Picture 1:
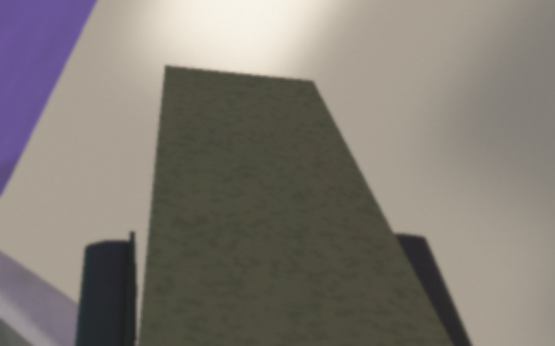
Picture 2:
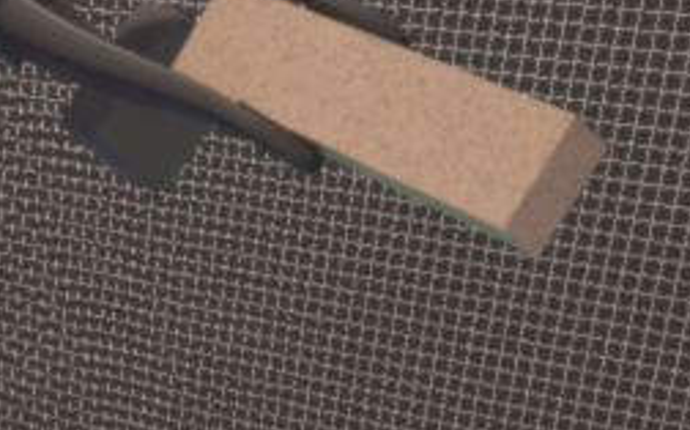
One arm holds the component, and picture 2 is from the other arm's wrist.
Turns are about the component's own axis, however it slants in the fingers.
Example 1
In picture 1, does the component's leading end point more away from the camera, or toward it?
away
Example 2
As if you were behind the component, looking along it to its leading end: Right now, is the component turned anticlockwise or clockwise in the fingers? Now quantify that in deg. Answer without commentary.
clockwise, 7°
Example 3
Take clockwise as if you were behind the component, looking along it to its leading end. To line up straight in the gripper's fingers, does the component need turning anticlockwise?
yes
